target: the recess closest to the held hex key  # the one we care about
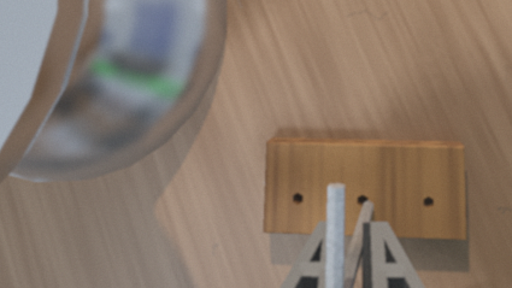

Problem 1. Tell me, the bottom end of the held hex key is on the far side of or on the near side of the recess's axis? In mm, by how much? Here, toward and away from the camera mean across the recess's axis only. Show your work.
Tip at (368, 205), recess at (362, 200)
Gap along the axis ≈ 1.4 mm
Pushed straight in, it lands at (368, 204)
Its miss has a component of 2.8 px to the far side
Scale that way ≈ 3.47 px/mm
Offset = 2.8 / 3.47 = 0.8 mm
Final answer: far side, 0.8 mm

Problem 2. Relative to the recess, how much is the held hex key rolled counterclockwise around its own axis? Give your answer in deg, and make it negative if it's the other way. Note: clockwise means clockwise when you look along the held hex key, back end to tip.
0

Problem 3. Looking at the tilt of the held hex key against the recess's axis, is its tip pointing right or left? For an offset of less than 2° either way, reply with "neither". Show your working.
Tip at (368, 205)
30 mm back along its center line: (356, 246)
If it were straight, that would be at (364, 249)
The difference has a component of 8.4 px left
At about 4.23 px/mm, that's 8.4 / 4.23 = 2.0 mm
Its back end leans asin(2.0 / 30) = 4° that way, so its tip points right
Final answer: right

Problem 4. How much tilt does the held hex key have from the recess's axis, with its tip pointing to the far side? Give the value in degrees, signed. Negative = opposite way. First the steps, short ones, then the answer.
If it were straight, the held hex key would be seen about 18° from end-on
It's seen about 17° from end-on
Its back end leans 18 - 17 = 1° to the near side, so its tip points to the far side
Final answer: 1
